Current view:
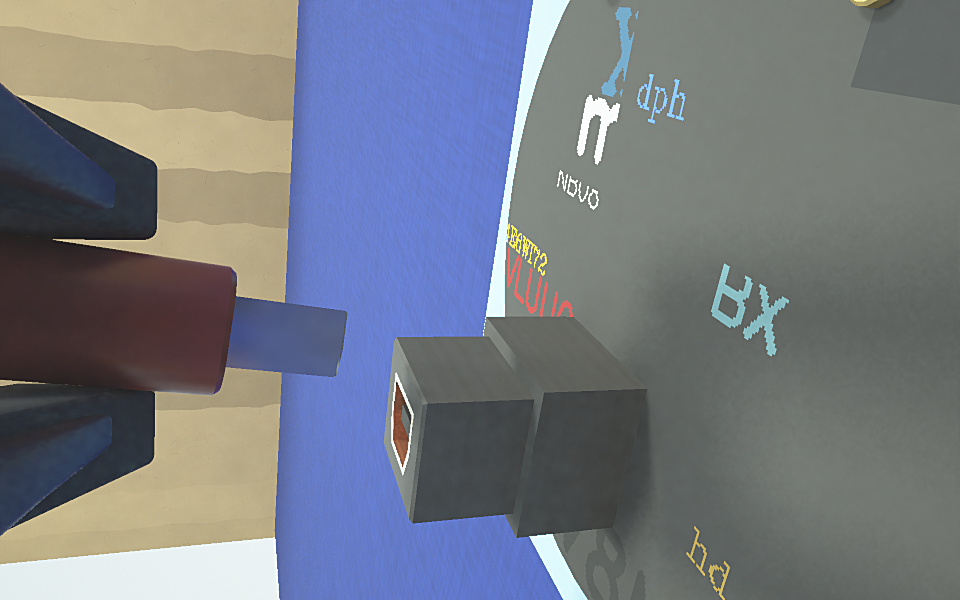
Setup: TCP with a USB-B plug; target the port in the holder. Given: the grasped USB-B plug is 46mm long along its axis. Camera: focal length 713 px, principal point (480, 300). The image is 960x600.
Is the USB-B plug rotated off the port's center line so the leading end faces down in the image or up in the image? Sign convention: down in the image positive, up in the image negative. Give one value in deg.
7
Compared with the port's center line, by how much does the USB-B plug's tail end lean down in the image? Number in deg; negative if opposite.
-7
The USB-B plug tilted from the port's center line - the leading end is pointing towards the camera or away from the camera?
away
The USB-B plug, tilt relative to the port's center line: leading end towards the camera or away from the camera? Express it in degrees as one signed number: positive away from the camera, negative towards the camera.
7
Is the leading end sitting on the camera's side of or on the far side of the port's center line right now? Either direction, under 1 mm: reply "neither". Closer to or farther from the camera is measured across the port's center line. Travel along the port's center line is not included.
camera's side
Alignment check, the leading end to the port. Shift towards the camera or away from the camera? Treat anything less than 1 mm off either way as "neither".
away
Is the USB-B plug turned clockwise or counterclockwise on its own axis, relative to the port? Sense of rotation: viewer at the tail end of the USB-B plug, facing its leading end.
counterclockwise
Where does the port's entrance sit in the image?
(401, 425)
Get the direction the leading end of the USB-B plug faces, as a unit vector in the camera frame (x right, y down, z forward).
[0.89, 0.14, 0.43]
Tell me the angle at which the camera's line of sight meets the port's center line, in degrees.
77
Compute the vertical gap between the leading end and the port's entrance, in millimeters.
9
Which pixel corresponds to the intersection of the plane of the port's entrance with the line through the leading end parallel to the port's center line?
(409, 342)
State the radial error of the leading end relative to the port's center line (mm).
11
